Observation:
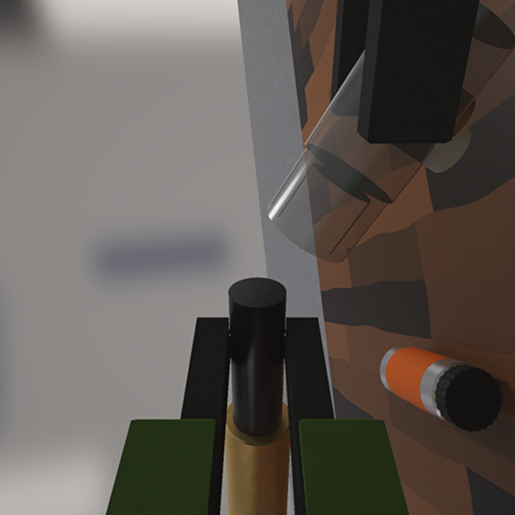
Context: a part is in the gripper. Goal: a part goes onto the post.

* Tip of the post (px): (257, 291)
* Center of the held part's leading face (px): (305, 233)
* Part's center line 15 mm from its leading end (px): (336, 189)
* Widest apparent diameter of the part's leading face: 92 px
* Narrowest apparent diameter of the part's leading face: 28 px
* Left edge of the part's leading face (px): (266, 210)
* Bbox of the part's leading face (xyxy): [266, 205, 344, 263]
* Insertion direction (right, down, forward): [0.00, 0.90, 0.44]
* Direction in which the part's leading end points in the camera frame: [-0.51, 0.76, 0.41]
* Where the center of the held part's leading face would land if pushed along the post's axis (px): (302, 290)
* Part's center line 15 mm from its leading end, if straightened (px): (308, 181)
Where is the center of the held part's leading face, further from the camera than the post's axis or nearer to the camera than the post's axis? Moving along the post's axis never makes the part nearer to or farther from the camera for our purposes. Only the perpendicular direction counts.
Further
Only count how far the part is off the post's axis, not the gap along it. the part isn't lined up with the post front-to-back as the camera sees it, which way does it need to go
forward, toward the camera
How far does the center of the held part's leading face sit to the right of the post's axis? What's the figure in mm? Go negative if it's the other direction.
13.7
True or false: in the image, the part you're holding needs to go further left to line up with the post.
True
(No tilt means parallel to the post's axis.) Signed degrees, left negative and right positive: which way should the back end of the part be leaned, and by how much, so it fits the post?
-31°
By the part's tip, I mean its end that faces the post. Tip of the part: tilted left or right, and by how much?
Left by 31°
